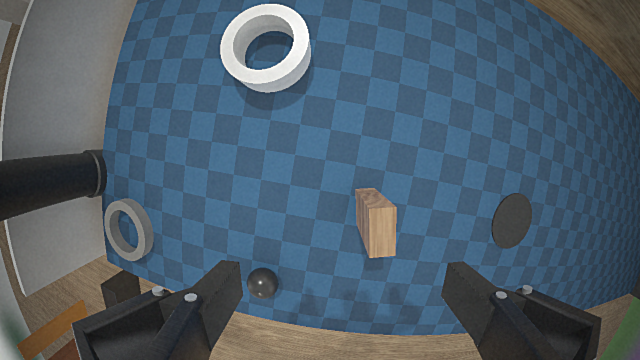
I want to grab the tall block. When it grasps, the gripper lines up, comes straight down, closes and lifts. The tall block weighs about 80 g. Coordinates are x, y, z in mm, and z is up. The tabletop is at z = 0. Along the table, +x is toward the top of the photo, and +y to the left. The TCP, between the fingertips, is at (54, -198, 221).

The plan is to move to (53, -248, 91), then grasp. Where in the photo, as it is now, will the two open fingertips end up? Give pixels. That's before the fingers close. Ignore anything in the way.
(335, 215) and (433, 215)

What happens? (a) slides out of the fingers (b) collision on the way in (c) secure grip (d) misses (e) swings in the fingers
c
